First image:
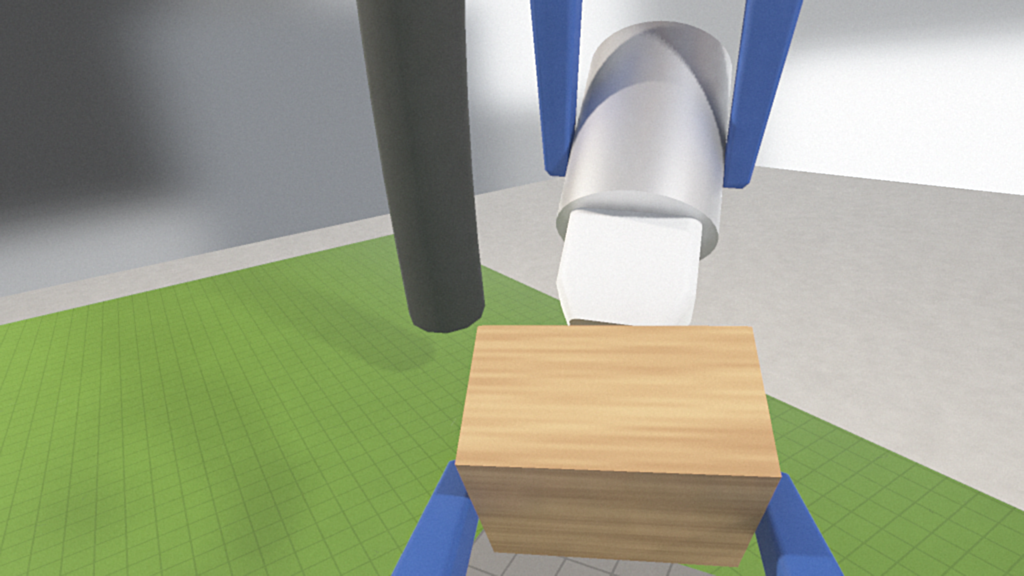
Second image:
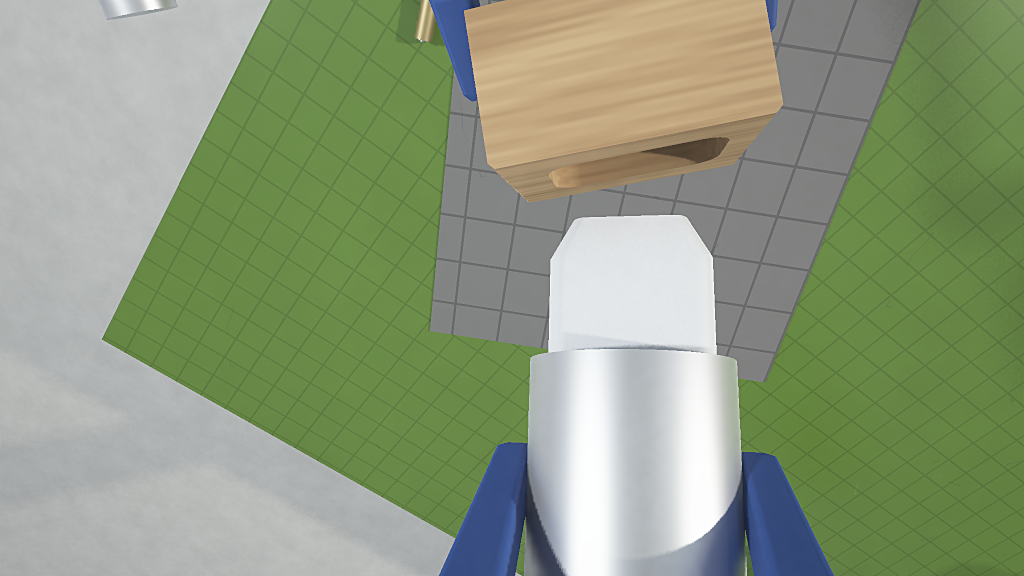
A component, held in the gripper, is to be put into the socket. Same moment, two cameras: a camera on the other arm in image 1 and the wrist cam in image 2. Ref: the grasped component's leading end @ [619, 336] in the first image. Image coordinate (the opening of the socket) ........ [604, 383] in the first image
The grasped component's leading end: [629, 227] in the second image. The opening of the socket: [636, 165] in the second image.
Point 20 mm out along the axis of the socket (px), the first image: [604, 310]
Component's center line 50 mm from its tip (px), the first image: [645, 160]
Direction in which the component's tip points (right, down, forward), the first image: [-0.21, 0.88, -0.43]
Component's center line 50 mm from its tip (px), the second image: [631, 483]
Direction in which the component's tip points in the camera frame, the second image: [0.04, -0.97, 0.23]
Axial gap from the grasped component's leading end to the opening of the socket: 12 mm
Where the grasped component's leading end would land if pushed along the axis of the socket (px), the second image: [619, 168]
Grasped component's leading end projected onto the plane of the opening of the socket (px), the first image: [620, 383]
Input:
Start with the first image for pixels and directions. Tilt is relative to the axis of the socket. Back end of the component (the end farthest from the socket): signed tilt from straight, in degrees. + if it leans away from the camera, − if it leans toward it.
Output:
-13°
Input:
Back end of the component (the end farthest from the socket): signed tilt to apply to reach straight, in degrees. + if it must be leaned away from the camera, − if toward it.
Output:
13°
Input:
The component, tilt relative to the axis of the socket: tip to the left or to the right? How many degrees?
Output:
Left, 9°
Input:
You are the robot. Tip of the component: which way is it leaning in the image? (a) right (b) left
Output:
b
